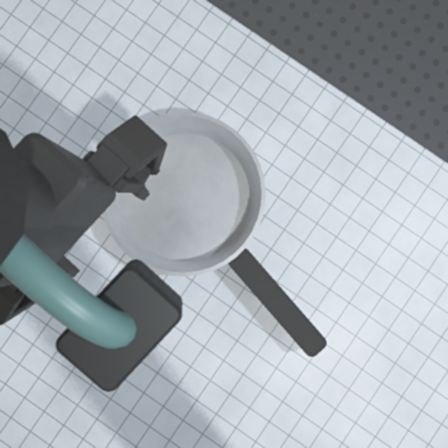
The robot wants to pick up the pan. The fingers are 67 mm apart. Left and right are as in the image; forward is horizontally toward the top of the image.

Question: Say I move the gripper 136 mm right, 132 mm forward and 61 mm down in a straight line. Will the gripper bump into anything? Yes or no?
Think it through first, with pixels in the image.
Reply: Path of the gripper's tip: (99, 223) to (277, 73)
Height above the table: 107 mm to 46 mm
Nothing is in the way.
Answer: No
